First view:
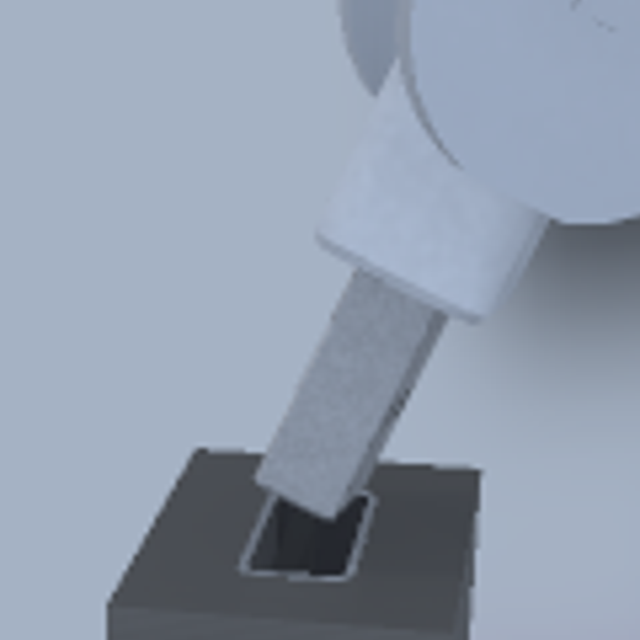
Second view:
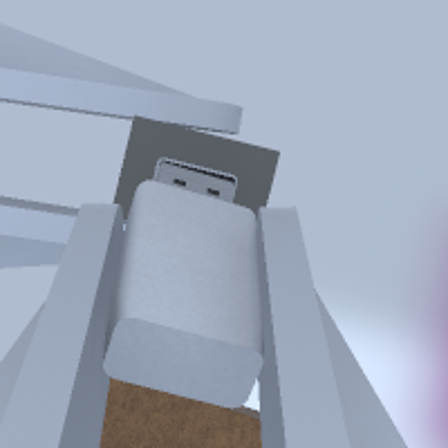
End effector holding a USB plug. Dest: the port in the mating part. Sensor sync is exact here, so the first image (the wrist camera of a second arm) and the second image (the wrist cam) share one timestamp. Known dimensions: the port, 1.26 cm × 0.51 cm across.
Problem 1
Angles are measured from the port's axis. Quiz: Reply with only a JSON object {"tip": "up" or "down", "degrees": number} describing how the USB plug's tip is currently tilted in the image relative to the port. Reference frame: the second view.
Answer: {"tip": "up", "degrees": 25}

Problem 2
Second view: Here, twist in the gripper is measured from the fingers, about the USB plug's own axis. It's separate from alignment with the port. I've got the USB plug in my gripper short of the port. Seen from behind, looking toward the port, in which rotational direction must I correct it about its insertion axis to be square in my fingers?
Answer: Counter-clockwise

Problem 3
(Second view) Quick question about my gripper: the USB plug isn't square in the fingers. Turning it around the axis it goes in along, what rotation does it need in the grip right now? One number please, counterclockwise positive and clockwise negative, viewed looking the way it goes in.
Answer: 16°

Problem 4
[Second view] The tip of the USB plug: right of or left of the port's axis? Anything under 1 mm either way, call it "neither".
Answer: neither
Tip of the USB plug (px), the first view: (310, 486)
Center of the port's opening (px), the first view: (310, 531)
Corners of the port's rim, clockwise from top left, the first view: (280, 488), (370, 495), (344, 578), (245, 570)
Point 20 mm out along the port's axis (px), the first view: (323, 147)
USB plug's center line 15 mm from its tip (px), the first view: (439, 223)
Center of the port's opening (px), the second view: (194, 184)
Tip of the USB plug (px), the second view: (193, 183)
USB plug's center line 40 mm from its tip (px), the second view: (184, 330)
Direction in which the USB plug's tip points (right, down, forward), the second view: [0.01, -0.48, 0.88]
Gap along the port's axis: 2 mm
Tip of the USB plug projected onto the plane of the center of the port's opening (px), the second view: (194, 183)
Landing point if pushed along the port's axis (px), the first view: (308, 530)

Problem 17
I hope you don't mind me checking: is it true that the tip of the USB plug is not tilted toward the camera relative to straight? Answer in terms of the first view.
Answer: No

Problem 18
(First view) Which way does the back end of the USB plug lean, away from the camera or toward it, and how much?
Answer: Away from the camera, 7 degrees.
